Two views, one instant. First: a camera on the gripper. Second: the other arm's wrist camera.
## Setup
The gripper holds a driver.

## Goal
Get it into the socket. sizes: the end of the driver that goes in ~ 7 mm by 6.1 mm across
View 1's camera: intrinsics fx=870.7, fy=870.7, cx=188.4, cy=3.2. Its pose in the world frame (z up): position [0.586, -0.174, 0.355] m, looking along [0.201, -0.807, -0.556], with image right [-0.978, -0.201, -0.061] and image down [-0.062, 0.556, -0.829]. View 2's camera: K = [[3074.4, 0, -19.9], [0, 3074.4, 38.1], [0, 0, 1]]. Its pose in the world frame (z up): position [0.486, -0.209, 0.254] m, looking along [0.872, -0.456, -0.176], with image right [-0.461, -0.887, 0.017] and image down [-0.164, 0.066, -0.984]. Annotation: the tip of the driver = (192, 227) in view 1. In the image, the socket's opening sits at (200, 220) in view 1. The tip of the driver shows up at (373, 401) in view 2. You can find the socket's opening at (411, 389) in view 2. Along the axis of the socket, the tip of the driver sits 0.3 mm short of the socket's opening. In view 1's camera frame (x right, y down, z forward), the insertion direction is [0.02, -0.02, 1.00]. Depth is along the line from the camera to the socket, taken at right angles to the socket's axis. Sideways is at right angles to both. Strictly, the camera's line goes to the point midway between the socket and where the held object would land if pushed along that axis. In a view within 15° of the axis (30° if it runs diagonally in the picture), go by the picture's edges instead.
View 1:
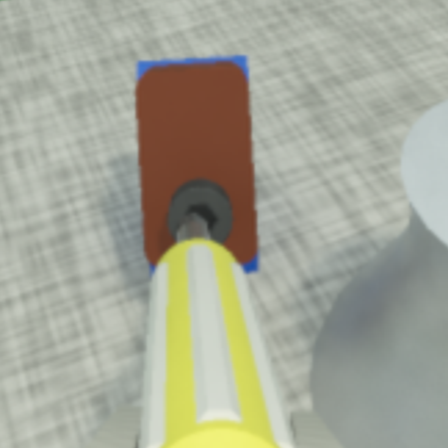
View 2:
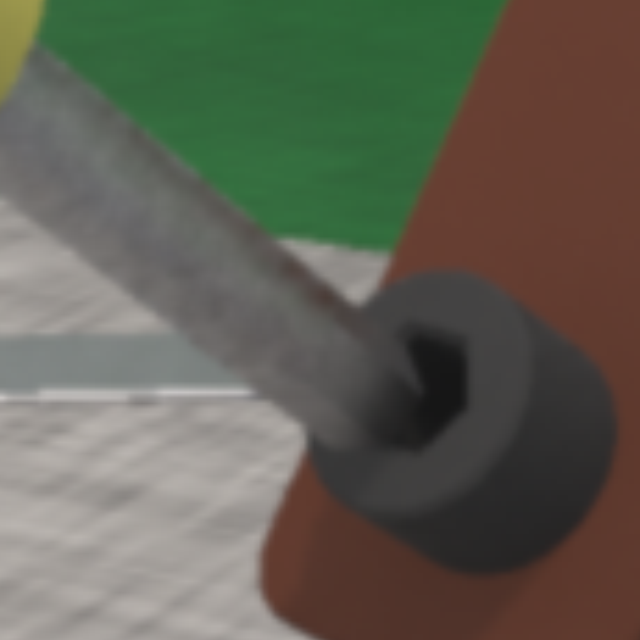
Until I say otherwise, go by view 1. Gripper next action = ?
Swing the driver's rear end 2° to the left and 3° further from the camera, pivoting on its tip. Twist it 19° clockwise, as seen from its rear end. Move the driver 1.7 mm to the right and 1.6 mm nearer to the camera. Then push it straight in.
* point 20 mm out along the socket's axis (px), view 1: (199, 246)
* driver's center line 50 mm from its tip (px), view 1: (199, 296)
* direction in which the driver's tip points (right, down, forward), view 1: [-0.02, 0.03, 1.00]
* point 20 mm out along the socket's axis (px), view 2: (197, 241)
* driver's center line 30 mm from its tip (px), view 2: (65, 157)
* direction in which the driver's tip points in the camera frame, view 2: [0.59, 0.48, 0.65]
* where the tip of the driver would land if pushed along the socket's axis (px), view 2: (376, 403)
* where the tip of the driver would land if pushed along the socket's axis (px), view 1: (192, 227)
